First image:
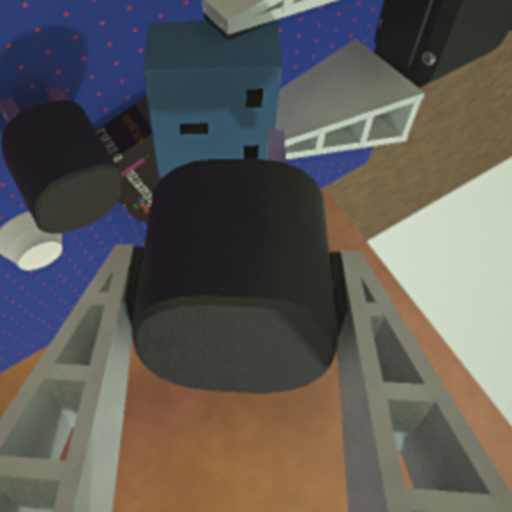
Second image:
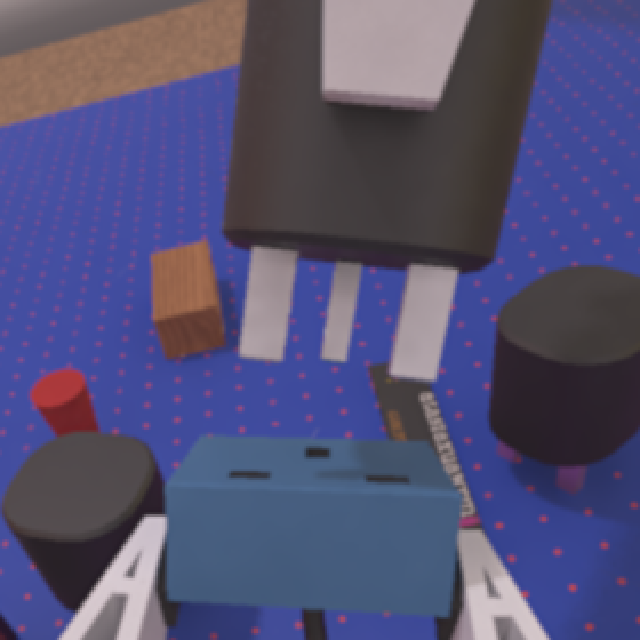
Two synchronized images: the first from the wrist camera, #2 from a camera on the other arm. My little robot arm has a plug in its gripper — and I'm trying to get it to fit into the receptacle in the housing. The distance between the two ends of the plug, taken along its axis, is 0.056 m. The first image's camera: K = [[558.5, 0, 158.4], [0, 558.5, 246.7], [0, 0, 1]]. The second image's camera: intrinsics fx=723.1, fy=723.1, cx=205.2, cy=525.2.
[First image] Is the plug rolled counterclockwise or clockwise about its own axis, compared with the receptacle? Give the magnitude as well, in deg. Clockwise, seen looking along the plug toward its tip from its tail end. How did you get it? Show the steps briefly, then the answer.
Across its tip, its midline runs from (194, 169) to (279, 170)
Matched to the receptacle, that would run from (194, 169) to (279, 170)
So it's rolled about 0°
=> 0°

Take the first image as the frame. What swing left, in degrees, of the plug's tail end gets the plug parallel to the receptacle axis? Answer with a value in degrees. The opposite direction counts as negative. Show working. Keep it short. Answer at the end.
Tip at (236, 169)
50 mm back along its center line: (232, 330)
If it were straight, that would be at (240, 342)
The difference has a component of 8.0 px left
At about 4.59 px/mm, that's 8.0 / 4.59 = 1.7 mm
Its tail end leans asin(1.7 / 50) = 2° that way, so its tip points right
=> -2

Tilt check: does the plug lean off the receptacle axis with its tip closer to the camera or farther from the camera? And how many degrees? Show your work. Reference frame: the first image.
Tip at (236, 169)
50 mm back along its center line: (232, 330)
If it were straight, that would be at (240, 342)
The difference has a component of 10.4 px closer to the camera
At about 1.83 px/mm, that's 10.4 / 1.83 = 5.7 mm
Its tail end leans asin(5.7 / 50) = 7° that way, so its tip points farther from the camera
=> farther, 7°

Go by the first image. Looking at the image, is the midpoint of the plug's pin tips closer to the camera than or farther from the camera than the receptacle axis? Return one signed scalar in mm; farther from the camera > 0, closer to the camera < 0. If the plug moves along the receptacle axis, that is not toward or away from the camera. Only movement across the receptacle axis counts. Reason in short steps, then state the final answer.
The first image: tip at (236, 169), receptacle at (219, 128)
The second image: tip at (333, 364), receptacle at (317, 462)
Let g be the gap along the axis, d the offset away from the first image's camera, and s the offset to the right in the first image
s ≈ 4.6 mm
In the first image it looks 11.2 mm out along the axis: 0.72 g + 0.7 d - 0.01 s = 11.2
In the second image it looks 1.8 mm across the axis (right is positive): -1.0 d + 0.02 s = 1.8
Solving: g = 17.3 mm, d = -1.7 mm
=> -1.7

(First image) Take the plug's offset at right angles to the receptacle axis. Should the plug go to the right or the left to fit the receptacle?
It should go to the left.

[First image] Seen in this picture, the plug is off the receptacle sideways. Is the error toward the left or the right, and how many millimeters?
Toward the right, 4.6 mm
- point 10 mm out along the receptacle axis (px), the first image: (219, 154)
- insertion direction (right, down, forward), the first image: [0.06, -0.84, 0.53]
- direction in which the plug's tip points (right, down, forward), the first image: [0.10, -0.78, 0.62]
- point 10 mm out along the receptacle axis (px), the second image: (320, 405)
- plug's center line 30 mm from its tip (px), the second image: (367, 158)
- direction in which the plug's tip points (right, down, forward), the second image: [-0.11, 0.94, 0.31]
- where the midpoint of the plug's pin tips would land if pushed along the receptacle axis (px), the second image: (327, 469)
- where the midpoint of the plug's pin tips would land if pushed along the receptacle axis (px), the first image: (235, 123)

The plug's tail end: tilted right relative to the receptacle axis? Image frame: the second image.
yes

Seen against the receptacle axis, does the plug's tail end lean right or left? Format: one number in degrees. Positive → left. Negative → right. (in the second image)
-6

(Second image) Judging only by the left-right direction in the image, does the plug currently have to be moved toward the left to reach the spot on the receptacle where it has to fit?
Yes

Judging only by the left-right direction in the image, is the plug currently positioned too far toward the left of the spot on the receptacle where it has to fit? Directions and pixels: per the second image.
No
